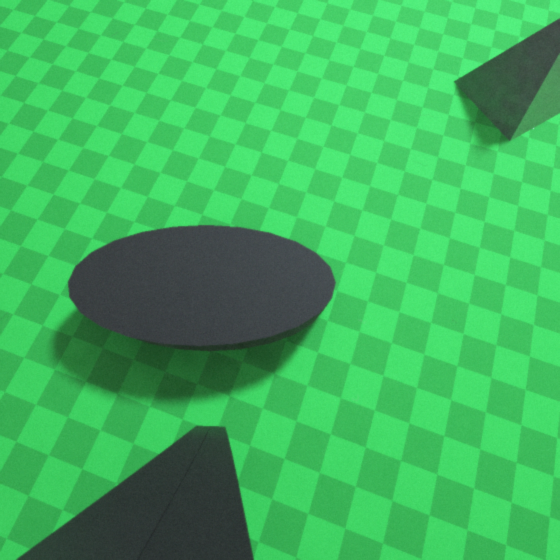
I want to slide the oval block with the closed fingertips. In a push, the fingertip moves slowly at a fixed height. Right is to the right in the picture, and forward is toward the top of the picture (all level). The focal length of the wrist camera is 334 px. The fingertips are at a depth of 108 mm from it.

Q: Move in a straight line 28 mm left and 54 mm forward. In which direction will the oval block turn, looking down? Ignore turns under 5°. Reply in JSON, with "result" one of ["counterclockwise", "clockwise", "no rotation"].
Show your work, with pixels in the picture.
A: The push goes from [211, 431] to [143, 271].
In the picture, it goes mostly up.
The center of mass is at [208, 289].
The push's line passes left of the center of mass.
Pushing up, left of the center of mass, turns it clockwise.
Answer: {"result": "clockwise"}
